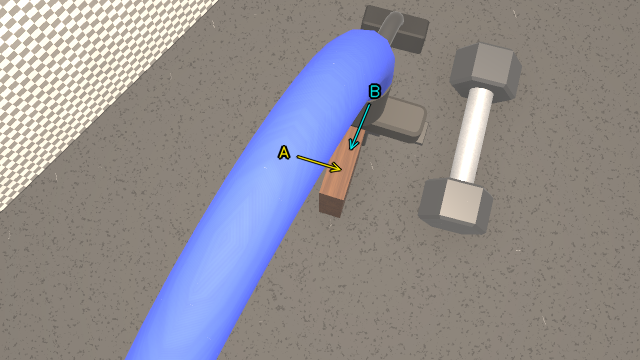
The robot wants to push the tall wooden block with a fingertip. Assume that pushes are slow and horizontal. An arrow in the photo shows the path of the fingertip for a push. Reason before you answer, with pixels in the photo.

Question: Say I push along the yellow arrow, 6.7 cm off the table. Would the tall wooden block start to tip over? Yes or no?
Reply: Center of mass: [340, 173]
Path: [298, 156] to [339, 169]
The push is 6.7 cm up, and the edge of the base is 1.1 cm past the center of mass.
Tipping takes table friction over about 0.2, and most tables have more.
Answer: Yes
